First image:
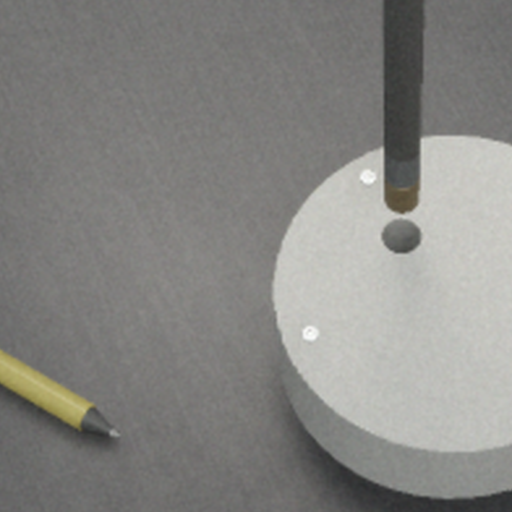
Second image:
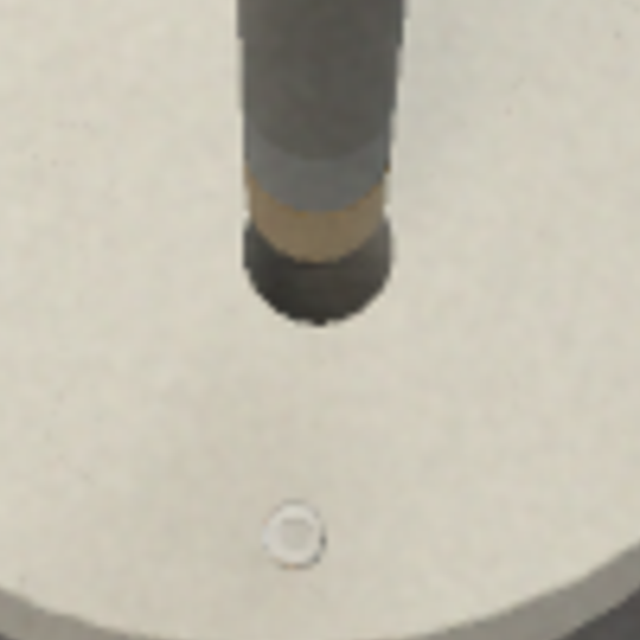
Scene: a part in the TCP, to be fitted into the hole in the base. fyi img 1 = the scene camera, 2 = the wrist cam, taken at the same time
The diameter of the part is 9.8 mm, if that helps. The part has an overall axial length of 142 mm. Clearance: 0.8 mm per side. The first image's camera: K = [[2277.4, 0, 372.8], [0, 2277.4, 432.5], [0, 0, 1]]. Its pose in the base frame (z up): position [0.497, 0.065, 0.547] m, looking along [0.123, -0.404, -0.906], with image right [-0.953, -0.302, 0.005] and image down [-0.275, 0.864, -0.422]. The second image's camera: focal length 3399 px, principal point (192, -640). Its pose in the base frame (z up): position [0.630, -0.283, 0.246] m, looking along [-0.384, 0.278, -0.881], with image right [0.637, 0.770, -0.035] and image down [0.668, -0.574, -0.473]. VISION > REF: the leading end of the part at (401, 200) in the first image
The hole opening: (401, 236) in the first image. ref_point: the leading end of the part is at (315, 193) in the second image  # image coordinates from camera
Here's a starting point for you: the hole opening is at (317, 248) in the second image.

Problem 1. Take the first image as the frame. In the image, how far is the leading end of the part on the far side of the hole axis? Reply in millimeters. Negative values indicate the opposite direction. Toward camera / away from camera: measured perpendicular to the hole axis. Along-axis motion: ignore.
0.6
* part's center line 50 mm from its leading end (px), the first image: (402, 98)
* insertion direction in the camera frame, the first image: [-0.01, 0.42, 0.91]
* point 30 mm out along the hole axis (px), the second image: (316, 139)
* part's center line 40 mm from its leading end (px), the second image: (320, 23)
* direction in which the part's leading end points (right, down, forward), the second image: [0.02, 0.47, 0.88]
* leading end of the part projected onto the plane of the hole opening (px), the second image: (316, 257)
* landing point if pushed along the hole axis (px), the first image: (400, 234)
